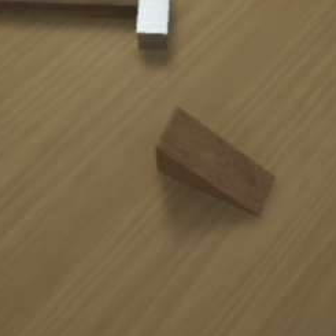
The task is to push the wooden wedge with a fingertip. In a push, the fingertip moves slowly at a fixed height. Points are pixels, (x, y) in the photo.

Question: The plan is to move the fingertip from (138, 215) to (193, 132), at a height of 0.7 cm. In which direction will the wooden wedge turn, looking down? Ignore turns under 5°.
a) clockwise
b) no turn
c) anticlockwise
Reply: a
